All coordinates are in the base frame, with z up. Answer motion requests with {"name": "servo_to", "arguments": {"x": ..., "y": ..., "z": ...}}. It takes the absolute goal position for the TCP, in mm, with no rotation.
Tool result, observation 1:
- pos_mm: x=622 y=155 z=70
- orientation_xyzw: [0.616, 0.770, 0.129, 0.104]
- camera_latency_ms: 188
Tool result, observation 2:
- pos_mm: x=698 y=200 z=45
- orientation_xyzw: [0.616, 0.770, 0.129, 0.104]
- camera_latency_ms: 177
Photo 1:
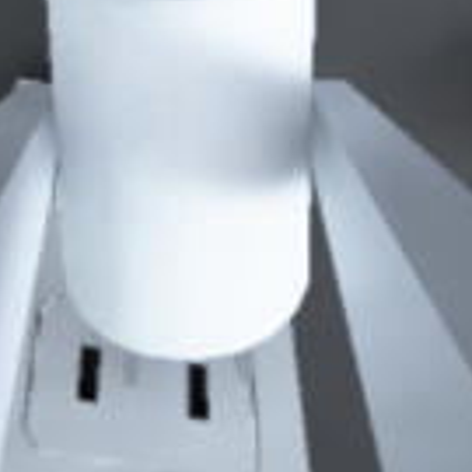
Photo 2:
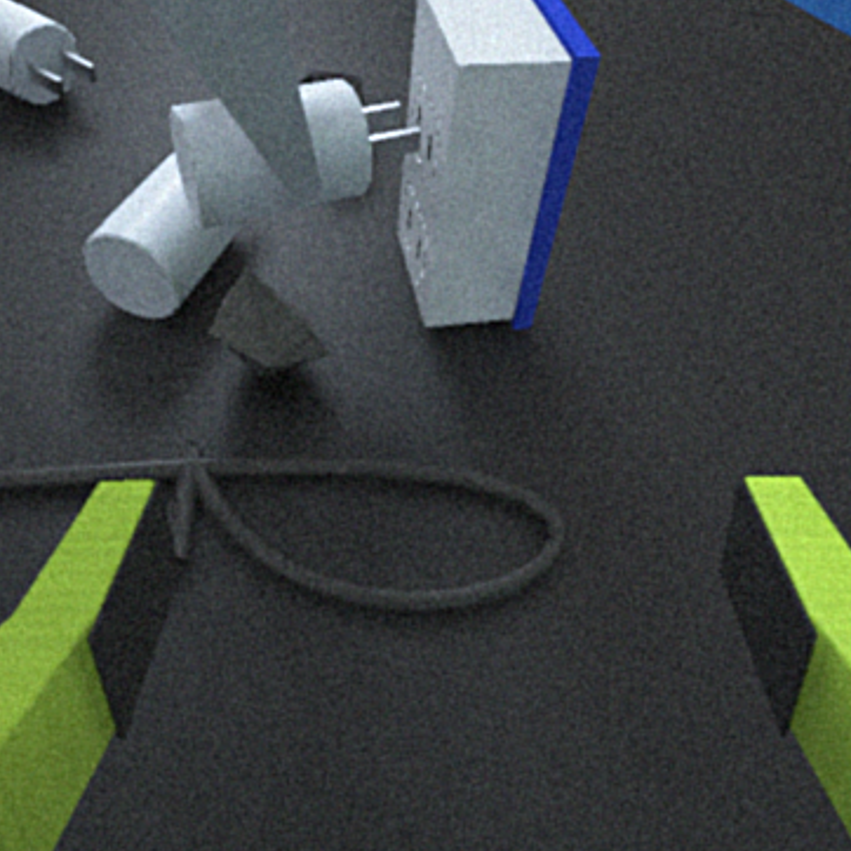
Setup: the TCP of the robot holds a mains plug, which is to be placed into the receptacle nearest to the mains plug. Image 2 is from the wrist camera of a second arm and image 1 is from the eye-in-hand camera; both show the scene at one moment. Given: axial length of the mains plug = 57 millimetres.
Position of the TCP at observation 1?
x=622 y=155 z=70
